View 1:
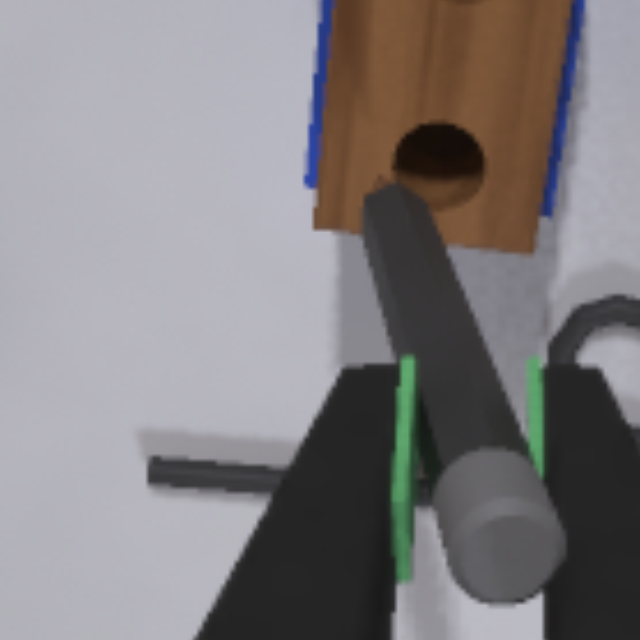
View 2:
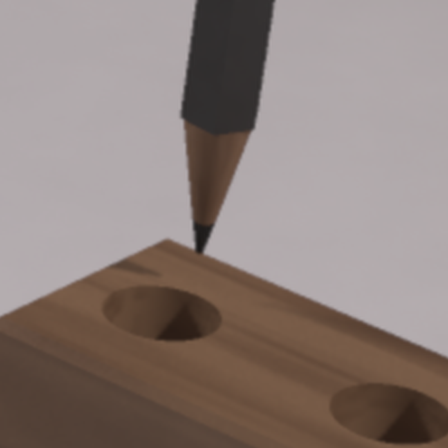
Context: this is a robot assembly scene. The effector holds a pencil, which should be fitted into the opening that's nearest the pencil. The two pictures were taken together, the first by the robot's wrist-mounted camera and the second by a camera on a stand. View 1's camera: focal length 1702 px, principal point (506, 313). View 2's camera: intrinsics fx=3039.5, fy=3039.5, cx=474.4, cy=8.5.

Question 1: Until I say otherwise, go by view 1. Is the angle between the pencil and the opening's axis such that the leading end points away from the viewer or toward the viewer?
away
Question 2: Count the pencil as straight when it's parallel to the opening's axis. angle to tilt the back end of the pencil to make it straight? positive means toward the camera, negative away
-5.5°
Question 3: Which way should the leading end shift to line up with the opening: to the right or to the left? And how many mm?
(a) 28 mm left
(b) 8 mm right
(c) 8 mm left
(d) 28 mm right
b
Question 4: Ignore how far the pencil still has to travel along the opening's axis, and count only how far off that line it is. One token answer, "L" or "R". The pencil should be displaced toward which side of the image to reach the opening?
R
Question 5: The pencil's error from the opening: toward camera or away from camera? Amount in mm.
Away from camera, 2 mm.
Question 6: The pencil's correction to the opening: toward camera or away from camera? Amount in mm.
Toward camera, 2 mm.
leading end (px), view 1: (380, 179)
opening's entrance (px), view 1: (439, 166)
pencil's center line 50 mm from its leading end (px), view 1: (418, 291)
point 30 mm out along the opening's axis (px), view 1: (430, 242)
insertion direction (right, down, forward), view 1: [0.00, -0.40, 0.92]
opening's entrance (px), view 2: (161, 313)
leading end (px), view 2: (199, 251)
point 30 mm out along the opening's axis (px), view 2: (197, 65)
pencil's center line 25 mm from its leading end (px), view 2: (226, 65)
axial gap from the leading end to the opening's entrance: 5 mm
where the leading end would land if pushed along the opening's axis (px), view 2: (194, 288)
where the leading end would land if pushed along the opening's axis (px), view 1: (383, 168)
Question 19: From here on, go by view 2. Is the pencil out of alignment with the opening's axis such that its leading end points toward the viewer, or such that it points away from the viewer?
away
